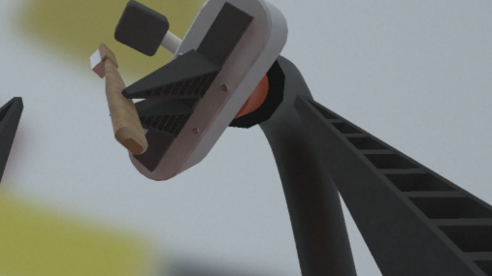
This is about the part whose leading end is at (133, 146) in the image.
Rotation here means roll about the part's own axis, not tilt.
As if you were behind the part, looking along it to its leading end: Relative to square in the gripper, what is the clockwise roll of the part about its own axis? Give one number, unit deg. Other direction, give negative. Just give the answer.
-20
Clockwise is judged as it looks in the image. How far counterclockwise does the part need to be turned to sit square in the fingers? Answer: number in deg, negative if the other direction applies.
20
